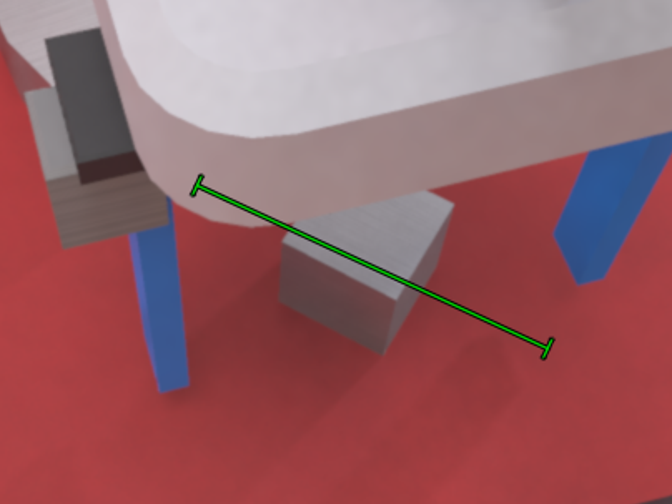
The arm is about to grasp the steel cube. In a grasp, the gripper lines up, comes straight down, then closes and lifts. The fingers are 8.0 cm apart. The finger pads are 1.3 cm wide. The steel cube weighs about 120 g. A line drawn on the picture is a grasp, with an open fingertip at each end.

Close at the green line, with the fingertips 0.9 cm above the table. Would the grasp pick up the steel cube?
Yes.
